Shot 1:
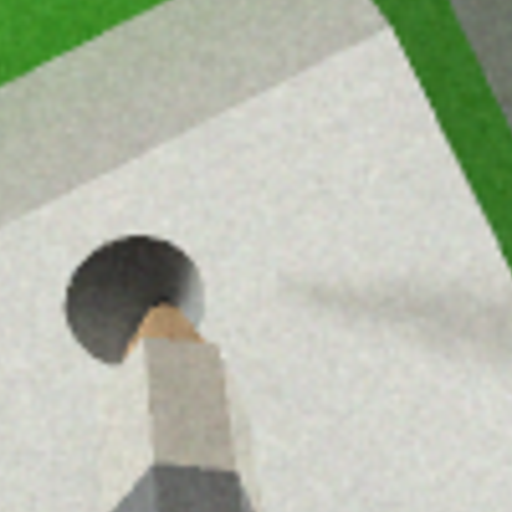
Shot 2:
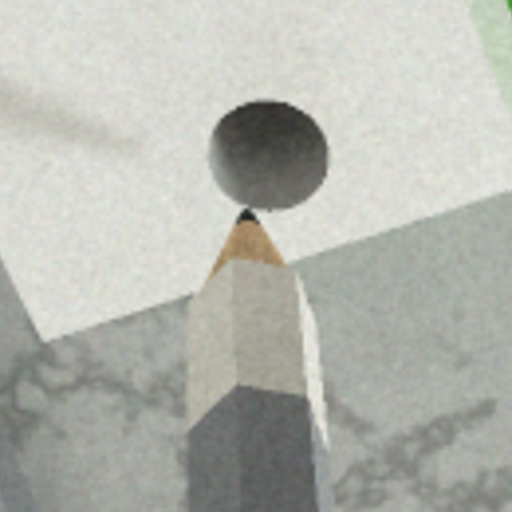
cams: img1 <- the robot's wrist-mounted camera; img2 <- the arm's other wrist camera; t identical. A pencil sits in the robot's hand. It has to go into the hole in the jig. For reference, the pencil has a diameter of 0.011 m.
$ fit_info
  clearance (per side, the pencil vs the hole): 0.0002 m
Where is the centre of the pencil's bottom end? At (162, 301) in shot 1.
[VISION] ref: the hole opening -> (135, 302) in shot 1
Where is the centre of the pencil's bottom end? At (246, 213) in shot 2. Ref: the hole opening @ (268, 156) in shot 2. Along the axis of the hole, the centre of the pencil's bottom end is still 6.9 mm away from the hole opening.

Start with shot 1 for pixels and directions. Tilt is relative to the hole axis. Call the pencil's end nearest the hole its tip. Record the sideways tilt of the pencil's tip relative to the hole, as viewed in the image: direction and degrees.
Right, 6°

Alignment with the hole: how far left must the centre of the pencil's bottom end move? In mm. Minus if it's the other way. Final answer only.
2.1

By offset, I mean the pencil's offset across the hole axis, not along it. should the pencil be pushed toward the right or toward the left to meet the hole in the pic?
toward the left

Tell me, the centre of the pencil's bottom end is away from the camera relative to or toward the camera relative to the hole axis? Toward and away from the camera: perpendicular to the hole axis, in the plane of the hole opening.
Toward

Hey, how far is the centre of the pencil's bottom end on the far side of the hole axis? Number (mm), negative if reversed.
-2.2
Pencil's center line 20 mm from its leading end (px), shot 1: (172, 405)
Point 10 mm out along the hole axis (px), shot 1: (151, 349)
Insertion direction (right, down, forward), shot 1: [-0.14, -0.31, 0.94]
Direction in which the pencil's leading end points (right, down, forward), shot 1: [-0.04, -0.33, 0.94]
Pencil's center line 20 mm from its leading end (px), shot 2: (252, 317)
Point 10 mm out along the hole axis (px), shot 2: (260, 203)
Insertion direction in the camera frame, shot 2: [0.09, -0.43, 0.90]
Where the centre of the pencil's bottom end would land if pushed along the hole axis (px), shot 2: (252, 181)
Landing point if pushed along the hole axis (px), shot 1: (151, 270)

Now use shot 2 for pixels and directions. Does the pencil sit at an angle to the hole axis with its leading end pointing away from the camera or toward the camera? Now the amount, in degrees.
1 degree away

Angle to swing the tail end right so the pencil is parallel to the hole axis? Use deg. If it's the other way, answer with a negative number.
-5

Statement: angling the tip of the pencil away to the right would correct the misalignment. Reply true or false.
true
